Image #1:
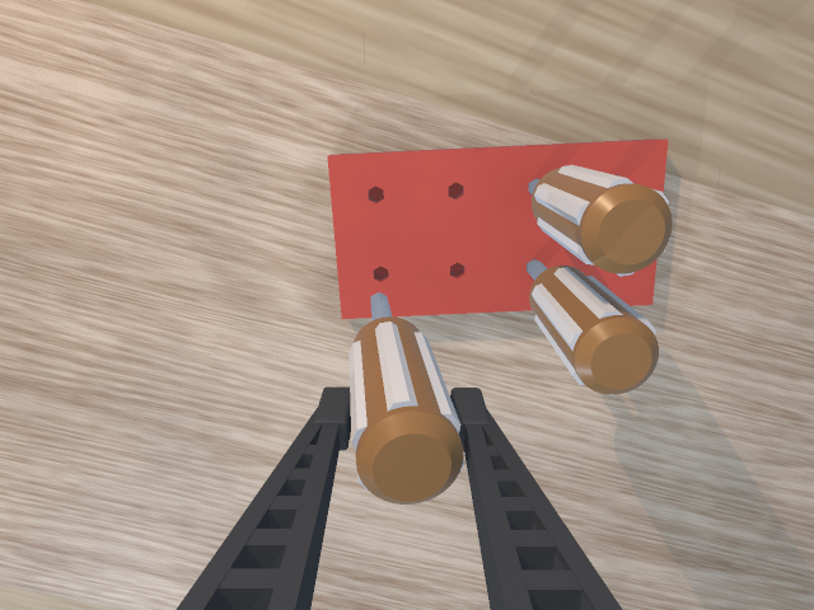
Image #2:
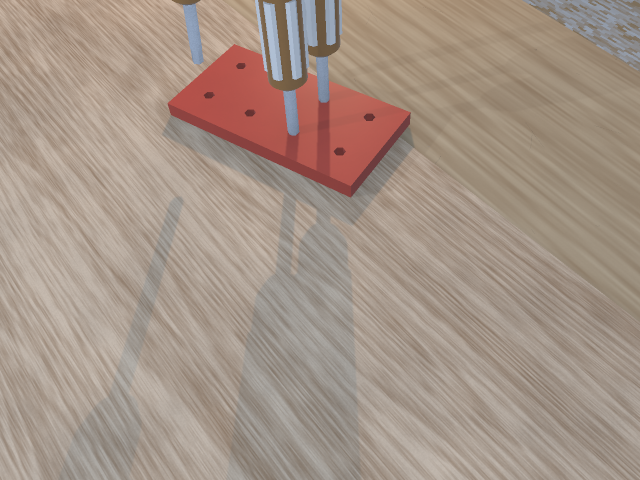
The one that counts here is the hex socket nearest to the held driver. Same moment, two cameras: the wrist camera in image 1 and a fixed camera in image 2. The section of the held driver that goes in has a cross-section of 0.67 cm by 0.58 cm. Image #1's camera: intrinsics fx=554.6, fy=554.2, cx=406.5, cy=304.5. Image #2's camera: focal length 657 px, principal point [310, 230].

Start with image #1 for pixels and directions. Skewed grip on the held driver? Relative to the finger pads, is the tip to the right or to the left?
Left
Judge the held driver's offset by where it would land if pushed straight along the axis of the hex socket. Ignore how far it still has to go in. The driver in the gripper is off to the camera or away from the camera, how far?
Away from the camera, 2.5 mm.
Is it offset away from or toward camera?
Away
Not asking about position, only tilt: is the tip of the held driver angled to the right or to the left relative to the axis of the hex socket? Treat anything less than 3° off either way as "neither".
Left
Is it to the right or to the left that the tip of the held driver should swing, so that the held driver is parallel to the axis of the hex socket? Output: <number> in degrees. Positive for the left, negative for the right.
-5.9
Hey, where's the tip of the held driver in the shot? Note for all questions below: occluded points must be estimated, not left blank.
[378, 300]
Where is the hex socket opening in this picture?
[380, 274]
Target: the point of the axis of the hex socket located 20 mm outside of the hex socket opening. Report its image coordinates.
[379, 287]
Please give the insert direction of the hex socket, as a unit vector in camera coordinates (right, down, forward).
[-0.01, -0.31, 0.95]
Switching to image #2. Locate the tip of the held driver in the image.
[198, 61]
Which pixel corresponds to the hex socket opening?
[209, 95]
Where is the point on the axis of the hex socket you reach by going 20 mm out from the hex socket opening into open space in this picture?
[203, 68]
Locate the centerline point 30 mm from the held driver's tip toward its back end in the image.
[191, 18]
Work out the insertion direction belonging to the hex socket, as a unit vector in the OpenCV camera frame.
[0.06, 0.61, 0.79]
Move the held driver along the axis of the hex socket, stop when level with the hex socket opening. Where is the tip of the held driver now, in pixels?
[206, 97]
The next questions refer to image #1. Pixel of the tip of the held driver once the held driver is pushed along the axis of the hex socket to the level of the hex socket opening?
[381, 280]
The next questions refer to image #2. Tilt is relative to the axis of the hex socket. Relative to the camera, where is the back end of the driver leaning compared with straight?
Toward the camera
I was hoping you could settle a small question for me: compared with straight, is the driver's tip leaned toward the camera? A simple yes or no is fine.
No
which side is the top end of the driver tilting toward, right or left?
right
